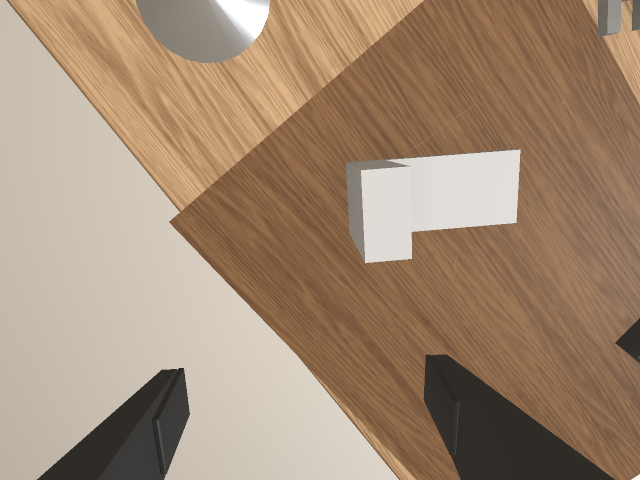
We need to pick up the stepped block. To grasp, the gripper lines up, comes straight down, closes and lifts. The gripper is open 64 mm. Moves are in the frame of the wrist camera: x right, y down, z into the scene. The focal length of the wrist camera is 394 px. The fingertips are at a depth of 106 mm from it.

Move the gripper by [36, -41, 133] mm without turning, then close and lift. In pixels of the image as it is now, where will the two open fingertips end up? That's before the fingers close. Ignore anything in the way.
[321, 238] and [426, 234]

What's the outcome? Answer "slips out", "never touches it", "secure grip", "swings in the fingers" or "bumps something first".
secure grip
